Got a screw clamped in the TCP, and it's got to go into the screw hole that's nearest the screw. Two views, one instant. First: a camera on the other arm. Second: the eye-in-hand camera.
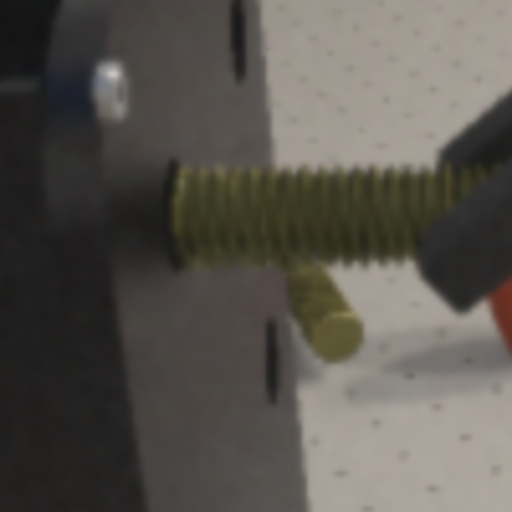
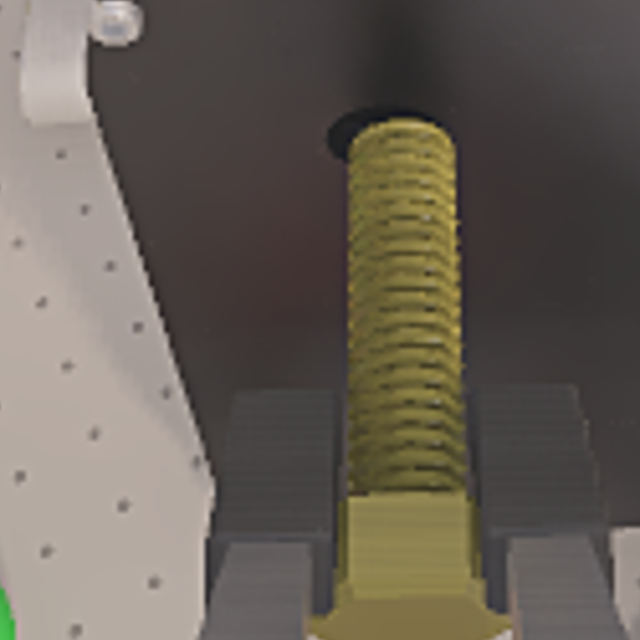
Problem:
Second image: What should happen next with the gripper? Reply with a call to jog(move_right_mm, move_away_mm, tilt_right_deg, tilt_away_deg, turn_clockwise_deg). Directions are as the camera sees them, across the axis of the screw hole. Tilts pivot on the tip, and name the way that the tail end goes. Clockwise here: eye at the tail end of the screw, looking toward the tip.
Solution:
jog(-2.0, -1.3, 1, -1, 0)

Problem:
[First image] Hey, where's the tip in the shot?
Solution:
(181, 218)

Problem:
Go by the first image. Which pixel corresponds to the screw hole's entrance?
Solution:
(175, 215)

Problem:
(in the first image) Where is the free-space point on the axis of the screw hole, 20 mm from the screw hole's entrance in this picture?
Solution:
(356, 210)

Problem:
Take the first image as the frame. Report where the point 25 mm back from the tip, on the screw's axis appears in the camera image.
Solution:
(406, 216)

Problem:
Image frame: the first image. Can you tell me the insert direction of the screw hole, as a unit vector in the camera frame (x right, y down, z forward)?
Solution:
[-1.00, 0.02, 0.06]

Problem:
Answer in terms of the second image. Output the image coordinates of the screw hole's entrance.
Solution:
(383, 138)

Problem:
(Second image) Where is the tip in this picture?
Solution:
(401, 145)

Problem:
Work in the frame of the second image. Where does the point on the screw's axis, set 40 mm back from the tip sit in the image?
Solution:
(407, 527)

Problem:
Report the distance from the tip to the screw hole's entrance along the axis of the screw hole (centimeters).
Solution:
0.0 cm

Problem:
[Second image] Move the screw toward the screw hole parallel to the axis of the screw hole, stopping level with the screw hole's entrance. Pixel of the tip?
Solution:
(401, 143)

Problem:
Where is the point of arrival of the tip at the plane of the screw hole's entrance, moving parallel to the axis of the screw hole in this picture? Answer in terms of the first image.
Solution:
(179, 218)
